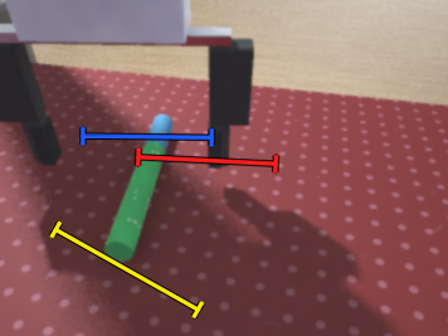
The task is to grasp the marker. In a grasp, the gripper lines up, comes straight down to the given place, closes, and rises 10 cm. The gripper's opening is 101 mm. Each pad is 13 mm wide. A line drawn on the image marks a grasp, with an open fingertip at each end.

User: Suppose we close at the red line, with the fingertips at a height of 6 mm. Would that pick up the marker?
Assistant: Yes.
